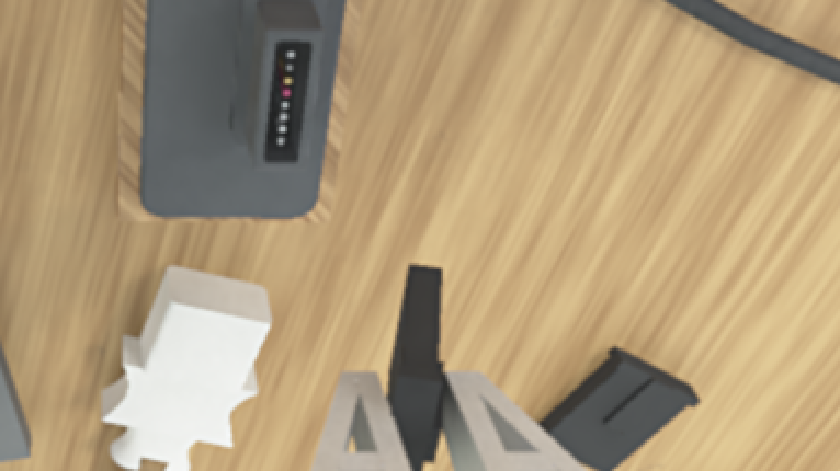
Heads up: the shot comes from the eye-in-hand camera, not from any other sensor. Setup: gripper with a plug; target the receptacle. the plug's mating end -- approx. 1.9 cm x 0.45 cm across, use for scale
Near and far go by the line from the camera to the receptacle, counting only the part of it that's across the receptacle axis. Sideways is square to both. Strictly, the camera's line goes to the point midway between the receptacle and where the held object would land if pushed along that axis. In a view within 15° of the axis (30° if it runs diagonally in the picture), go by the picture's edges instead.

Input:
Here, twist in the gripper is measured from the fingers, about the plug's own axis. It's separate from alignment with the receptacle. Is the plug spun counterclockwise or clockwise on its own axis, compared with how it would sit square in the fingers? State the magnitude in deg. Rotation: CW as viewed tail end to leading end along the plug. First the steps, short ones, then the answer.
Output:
Across its leading end, its midline runs from (398, 318) to (431, 323)
Square in the fingers, that would run from (398, 318) to (431, 323)
So it's rolled about 0°
=> 0 degrees
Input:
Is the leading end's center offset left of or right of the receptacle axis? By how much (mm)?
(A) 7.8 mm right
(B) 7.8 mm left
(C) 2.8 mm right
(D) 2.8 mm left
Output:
A
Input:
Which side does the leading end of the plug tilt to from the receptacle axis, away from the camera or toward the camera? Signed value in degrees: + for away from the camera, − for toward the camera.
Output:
5
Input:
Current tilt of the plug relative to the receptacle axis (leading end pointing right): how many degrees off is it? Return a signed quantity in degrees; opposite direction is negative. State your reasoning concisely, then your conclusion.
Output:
Leading end at (414, 320)
20 mm back along its center line: (408, 418)
If it were straight, that would be at (449, 421)
The difference has a component of 38.4 px left
At about 8.35 px/mm, that's 38.4 / 8.35 = 4.6 mm
Its tail end leans asin(4.6 / 20) = 13° that way, so its leading end points right
=> 13
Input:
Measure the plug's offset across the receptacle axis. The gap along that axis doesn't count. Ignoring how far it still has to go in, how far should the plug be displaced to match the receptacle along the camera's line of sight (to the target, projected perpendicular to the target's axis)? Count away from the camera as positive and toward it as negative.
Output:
-23.9 mm
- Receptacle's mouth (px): (287, 104)
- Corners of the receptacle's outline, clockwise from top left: (275, 40), (313, 41), (297, 163), (262, 163)
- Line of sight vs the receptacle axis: 29 degrees
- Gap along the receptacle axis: 25.6 mm
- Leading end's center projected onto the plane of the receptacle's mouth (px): (379, 217)
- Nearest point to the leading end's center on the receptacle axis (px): (313, 199)
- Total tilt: 14 degrees
